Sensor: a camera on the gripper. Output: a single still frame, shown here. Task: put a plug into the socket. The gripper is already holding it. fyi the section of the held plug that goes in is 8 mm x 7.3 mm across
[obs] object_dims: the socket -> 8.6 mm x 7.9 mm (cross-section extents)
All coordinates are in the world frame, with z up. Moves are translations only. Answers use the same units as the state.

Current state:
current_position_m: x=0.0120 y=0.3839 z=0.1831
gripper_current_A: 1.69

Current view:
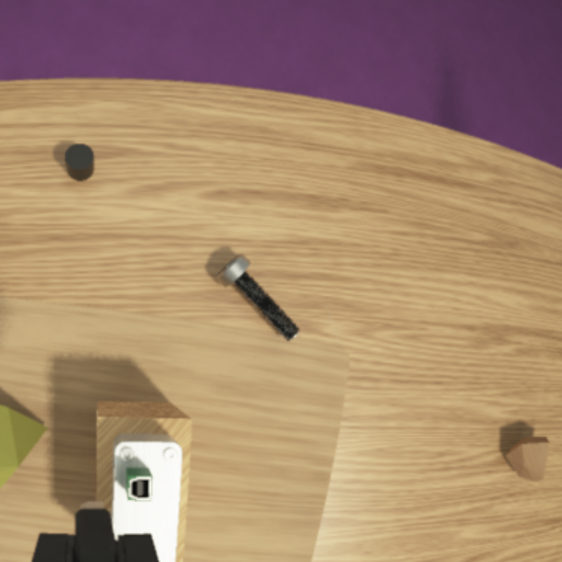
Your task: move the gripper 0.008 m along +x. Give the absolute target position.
x=0.0200 y=0.3839 z=0.1831
